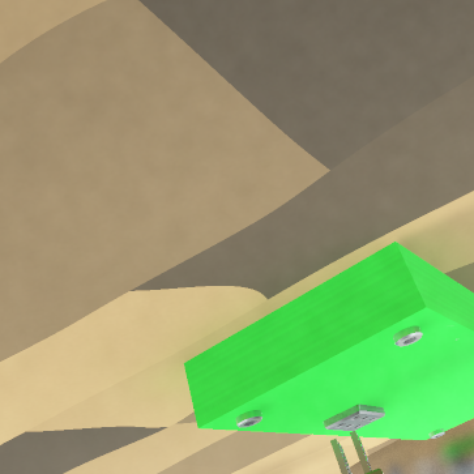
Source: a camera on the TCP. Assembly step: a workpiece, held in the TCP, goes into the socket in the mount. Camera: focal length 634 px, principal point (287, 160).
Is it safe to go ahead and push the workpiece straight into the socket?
Not yet. Turn the workpiece 22 deg anticlockwise, as seen from its tail end. Move the workpiece 3 mm to the right and 7 mm away from the viewer. Then guide it straight in.
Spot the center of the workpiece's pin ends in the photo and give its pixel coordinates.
(345, 439)
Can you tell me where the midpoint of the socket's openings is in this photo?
(356, 422)
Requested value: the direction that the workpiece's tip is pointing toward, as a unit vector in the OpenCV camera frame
[-0.32, -0.76, 0.56]
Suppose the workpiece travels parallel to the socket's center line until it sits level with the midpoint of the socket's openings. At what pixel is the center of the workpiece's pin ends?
(339, 420)
